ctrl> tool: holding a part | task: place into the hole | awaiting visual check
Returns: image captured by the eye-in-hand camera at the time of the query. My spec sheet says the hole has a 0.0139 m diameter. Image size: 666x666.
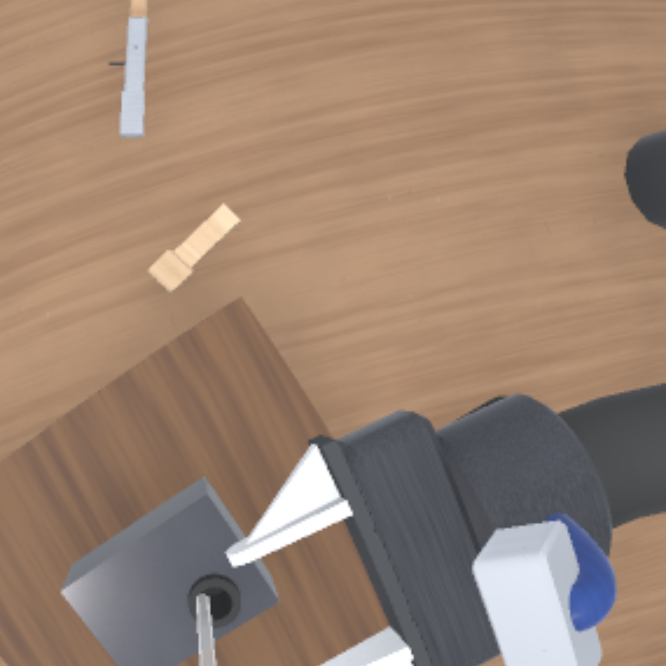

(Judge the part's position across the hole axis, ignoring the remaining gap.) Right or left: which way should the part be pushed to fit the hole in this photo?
It should be pushed to the right.
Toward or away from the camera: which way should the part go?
Away from the camera
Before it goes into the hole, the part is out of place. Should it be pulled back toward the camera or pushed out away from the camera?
Pushed out
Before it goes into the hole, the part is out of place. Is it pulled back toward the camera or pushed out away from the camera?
Pulled back
